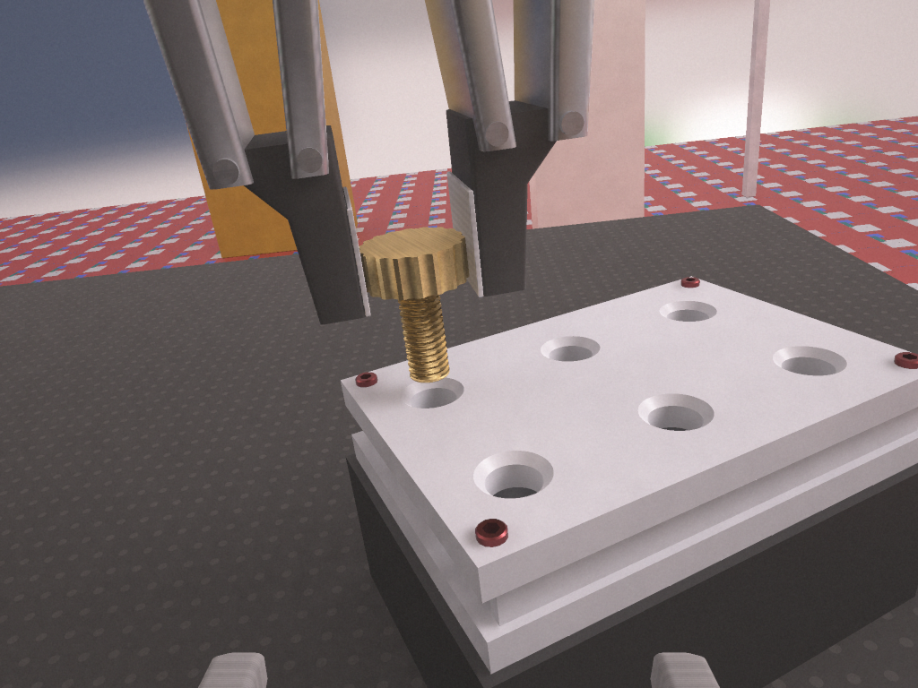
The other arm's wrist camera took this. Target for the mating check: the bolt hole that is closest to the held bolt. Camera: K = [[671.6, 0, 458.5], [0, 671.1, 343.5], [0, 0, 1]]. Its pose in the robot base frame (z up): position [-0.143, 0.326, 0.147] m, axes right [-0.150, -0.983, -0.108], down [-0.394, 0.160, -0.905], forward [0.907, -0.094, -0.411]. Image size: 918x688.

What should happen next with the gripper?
It's lined up and straight, so slide it straight in.
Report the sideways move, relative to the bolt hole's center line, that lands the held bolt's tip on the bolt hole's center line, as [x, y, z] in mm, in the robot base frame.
[0.2, 0.0, 0.0]
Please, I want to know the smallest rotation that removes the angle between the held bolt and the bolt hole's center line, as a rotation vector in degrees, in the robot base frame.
[0, 0, 0]
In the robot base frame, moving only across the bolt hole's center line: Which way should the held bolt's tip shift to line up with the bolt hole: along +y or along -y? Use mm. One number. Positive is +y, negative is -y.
0
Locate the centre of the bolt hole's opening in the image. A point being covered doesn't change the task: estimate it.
[432, 392]
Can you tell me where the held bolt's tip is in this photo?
[429, 374]
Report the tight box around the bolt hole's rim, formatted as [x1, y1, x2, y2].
[408, 381, 455, 404]
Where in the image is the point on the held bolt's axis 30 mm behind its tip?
[412, 254]
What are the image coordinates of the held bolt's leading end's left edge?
[410, 376]
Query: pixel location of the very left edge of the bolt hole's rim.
[408, 395]
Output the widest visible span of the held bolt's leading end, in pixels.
40 px
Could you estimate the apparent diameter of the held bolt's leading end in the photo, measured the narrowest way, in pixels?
18 px
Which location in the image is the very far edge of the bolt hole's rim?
[430, 381]
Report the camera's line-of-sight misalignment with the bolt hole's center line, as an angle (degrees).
62°
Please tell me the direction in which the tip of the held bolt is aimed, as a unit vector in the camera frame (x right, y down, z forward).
[0.11, 0.91, 0.41]
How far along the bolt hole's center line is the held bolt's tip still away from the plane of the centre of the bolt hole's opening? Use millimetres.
5 mm
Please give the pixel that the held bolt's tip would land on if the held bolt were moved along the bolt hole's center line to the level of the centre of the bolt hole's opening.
[432, 392]
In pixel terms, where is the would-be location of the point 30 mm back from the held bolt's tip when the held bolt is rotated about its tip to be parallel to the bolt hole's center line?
[412, 254]
